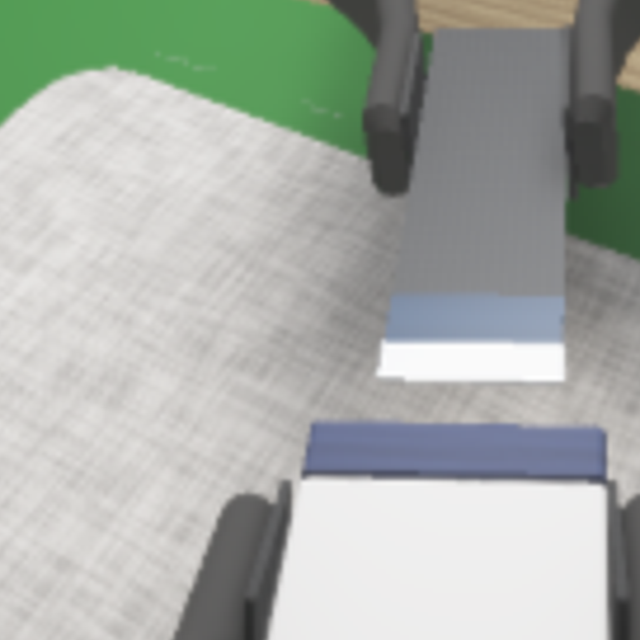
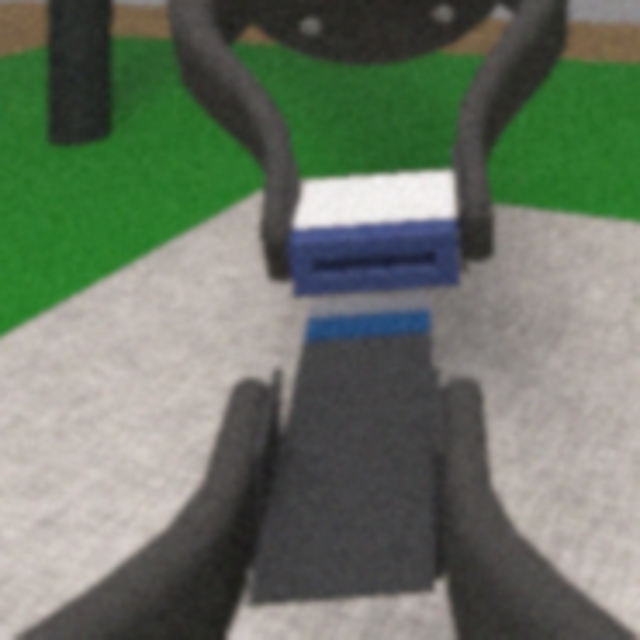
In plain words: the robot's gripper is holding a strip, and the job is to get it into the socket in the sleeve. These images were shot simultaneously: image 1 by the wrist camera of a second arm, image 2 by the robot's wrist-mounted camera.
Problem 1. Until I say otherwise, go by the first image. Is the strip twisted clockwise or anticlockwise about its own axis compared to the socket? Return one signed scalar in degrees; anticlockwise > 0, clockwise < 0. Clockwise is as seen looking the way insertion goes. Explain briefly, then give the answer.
Across its tip, its midline runs from (378, 380) to (562, 383)
Matched to the socket, that would run from (378, 380) to (562, 383)
So it's rolled about 0°
=> 0
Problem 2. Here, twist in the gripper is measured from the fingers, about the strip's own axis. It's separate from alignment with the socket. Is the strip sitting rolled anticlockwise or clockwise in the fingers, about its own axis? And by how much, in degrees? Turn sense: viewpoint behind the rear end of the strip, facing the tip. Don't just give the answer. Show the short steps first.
Across its tip, its midline runs from (378, 380) to (562, 383)
Square in the fingers, that would run from (379, 384) to (561, 378)
So it's rolled about 4° anticlockwise
=> 4° anticlockwise
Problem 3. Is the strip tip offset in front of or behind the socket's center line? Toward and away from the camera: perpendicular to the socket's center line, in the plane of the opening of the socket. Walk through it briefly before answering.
The first image: tip at (470, 381), socket at (459, 456)
The second image: tip at (370, 301), socket at (374, 264)
Let g be the gap along the axis, d the offset away from the first image's camera, and s the offset to the right in the first image
s ≈ 0.3 mm
In the first image it looks 6.3 mm out along the axis: 0.8 g - 0.6 d = 6.3
In the second image it looks 4.9 mm out along the axis: 0.44 g + 0.87 d + 0.24 s = 4.9
Solving: g = 8.7 mm, d = 1.1 mm
=> behind
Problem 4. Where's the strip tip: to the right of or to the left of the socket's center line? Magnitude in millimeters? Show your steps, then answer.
Tip at (470, 381), socket at (459, 456)
Gap along the axis ≈ 8.8 mm
Pushed straight in, it lands at (462, 465)
Its miss has a component of 3.7 px to the right
Scale that way ≈ 11.1 px/mm
Offset = 3.7 / 11.1 = 0.3 mm
=> 0.3 mm right
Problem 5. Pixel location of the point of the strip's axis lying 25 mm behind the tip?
(487, 190)
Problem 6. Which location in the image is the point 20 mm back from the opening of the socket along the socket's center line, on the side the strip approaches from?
(476, 279)
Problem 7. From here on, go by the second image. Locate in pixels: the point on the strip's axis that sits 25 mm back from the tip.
(360, 406)
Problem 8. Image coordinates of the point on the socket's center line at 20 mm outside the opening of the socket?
(367, 334)
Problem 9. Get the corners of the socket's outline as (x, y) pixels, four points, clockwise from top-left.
(312, 262), (435, 253), (436, 266), (313, 275)
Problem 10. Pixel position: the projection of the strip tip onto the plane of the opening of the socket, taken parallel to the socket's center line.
(373, 272)
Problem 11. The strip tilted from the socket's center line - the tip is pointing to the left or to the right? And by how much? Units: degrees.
0°
